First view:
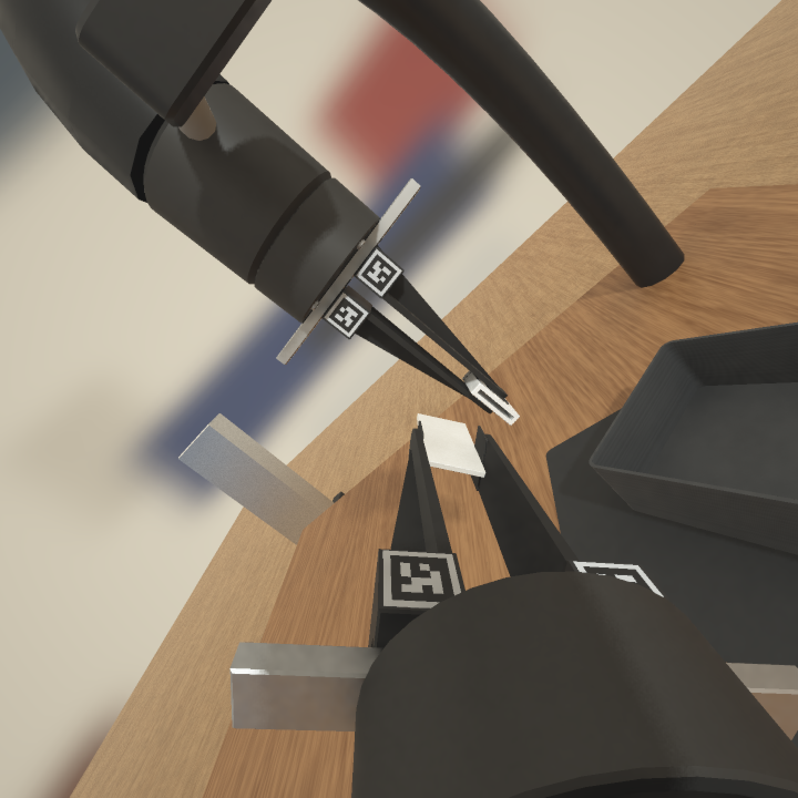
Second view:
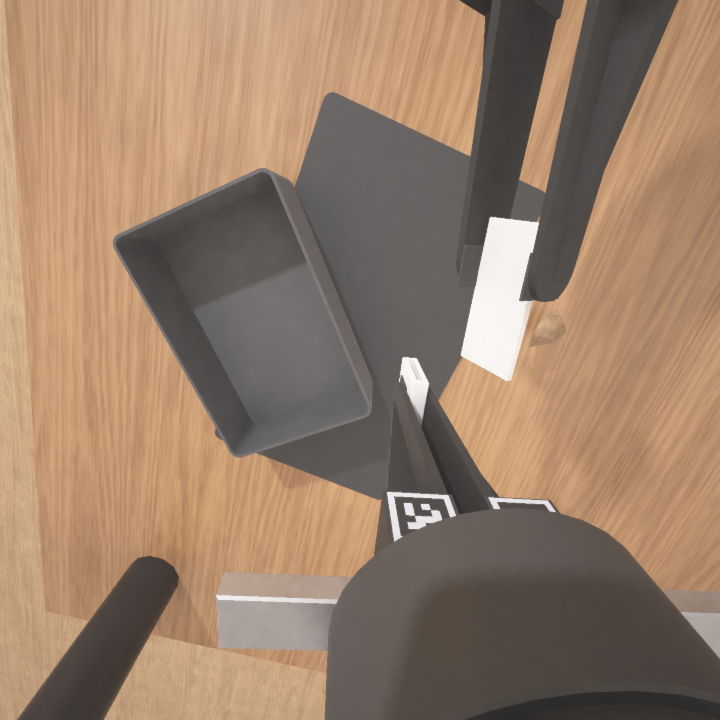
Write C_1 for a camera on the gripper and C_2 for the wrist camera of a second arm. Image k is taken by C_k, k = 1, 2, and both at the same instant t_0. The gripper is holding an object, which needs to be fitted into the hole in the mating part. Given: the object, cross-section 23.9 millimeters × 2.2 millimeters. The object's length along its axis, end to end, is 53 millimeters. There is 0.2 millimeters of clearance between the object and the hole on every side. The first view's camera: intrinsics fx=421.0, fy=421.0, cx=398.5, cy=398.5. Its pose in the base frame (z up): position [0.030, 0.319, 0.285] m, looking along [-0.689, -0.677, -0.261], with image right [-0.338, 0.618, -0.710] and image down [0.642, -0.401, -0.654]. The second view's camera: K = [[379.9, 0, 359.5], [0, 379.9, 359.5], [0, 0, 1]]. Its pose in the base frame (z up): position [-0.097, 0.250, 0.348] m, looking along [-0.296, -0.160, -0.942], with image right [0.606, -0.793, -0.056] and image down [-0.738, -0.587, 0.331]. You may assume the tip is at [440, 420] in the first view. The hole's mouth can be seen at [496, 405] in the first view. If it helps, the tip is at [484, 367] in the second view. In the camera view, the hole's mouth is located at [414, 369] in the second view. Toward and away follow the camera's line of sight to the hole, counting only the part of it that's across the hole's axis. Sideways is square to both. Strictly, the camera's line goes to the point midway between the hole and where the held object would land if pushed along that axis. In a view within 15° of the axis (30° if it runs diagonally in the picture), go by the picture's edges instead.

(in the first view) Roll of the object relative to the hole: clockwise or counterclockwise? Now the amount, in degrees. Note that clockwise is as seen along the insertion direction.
counterclockwise, 27°

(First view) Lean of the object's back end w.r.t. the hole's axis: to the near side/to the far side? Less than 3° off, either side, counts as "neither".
neither

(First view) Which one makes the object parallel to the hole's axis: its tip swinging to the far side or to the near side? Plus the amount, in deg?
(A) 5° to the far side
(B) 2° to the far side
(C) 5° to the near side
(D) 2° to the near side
D

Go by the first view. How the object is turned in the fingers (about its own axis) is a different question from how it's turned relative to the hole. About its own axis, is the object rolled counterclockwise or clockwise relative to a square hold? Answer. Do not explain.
clockwise

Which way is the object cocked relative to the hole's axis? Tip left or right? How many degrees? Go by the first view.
right, 1°

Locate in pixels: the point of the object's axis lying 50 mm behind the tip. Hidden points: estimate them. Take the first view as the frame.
[453, 465]

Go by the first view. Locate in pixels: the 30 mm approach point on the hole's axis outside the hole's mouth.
[512, 427]

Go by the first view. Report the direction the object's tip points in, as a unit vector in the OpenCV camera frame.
[0.00, -0.29, 0.96]

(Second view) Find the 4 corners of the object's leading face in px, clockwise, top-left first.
[460, 355], [464, 355], [511, 380], [506, 381]

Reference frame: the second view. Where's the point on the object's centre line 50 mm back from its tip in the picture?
[517, 229]

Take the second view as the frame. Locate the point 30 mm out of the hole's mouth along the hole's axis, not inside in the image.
[425, 301]

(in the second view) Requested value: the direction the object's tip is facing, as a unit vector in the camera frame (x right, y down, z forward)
[-0.09, 0.92, 0.39]

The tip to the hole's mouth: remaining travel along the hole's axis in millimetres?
10.7 mm

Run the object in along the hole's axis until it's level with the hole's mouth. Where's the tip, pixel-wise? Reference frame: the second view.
[478, 392]

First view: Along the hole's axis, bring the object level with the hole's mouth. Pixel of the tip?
[438, 412]
